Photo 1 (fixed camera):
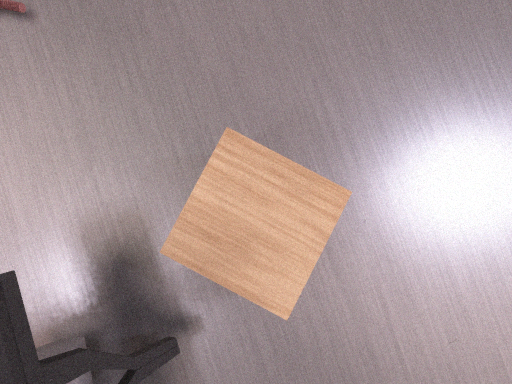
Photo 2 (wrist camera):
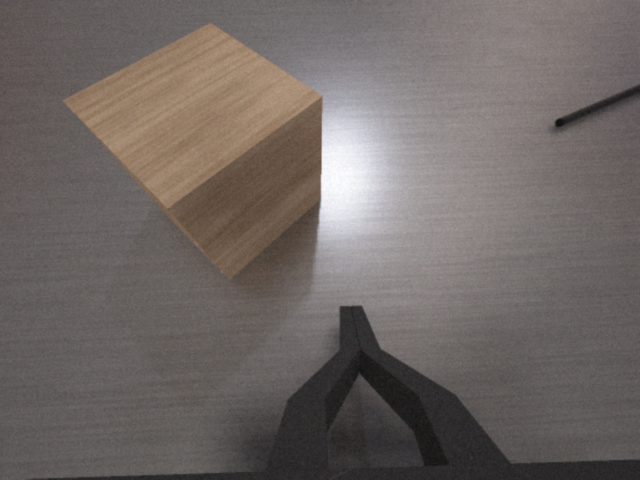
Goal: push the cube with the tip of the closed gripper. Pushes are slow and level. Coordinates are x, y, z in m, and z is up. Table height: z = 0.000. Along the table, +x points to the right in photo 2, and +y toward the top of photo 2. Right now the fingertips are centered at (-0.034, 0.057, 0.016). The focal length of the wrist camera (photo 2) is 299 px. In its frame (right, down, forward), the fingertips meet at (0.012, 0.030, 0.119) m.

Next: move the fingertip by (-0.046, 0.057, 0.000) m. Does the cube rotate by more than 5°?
No

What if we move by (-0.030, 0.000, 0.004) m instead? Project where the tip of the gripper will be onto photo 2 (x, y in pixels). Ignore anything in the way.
(272, 314)

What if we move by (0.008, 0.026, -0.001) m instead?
(366, 258)

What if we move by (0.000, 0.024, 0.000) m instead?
(347, 260)

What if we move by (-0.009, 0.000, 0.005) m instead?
(327, 314)

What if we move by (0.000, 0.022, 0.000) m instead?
(348, 264)
